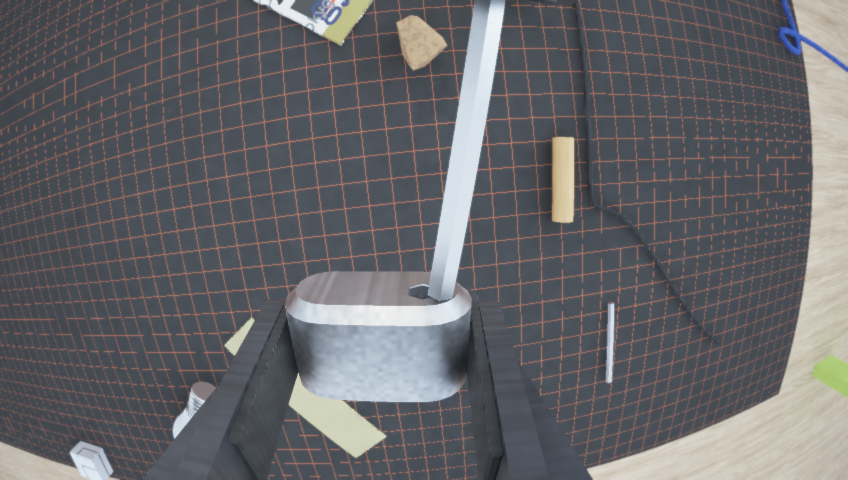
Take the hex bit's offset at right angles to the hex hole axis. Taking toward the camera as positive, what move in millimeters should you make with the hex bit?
-1.5 mm
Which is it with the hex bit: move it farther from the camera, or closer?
Move it farther from the camera, 1.5 mm.
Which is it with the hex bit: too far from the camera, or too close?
Too close to the camera, 1.5 mm.
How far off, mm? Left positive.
-2.4 mm
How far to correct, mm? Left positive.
2.4 mm
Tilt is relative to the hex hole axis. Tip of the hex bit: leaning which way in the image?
Left
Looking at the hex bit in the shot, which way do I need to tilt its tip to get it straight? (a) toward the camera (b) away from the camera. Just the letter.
a
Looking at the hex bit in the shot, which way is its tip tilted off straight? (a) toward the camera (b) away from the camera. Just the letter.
b
